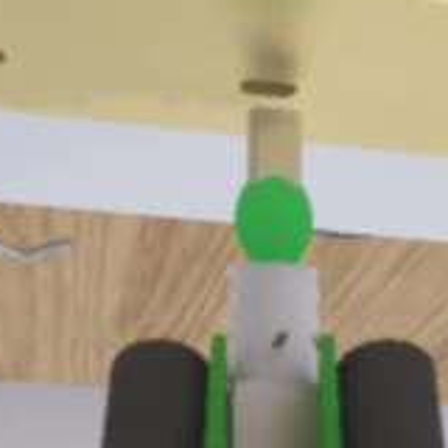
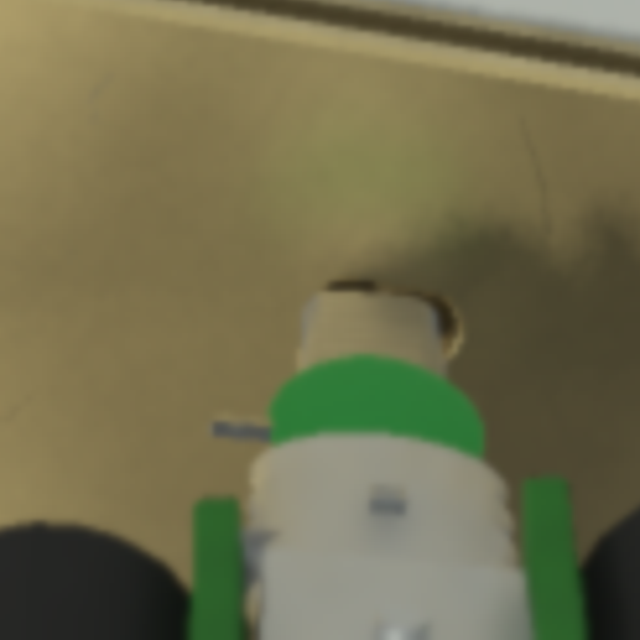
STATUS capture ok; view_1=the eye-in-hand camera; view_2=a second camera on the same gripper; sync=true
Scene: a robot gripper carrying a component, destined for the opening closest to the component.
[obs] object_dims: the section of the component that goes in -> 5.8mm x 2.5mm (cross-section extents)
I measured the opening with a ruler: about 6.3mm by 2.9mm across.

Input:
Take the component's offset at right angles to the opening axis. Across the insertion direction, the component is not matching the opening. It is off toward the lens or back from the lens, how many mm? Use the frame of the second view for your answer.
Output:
Toward the lens, 0.8 mm.

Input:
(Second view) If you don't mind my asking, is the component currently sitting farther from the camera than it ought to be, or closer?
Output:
closer

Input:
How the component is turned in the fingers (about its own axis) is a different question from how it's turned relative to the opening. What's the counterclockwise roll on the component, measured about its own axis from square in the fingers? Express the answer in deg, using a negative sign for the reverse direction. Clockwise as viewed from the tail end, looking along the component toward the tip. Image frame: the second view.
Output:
-9

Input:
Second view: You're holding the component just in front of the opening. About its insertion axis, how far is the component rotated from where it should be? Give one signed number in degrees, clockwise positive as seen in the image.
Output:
-4°

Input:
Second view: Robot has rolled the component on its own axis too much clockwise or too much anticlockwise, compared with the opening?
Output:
anticlockwise
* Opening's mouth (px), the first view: (268,88)
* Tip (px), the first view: (274,112)
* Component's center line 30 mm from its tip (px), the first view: (273,391)
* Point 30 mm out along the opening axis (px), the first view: (267,367)
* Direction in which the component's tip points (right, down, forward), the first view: [0.00, -0.98, 0.20]
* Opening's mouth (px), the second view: (385,323)
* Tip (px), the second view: (370,322)
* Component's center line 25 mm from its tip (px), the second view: (383,576)
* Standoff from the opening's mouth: 2.3 mm
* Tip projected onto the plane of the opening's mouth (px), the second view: (369,304)
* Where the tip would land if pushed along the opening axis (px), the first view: (274,93)
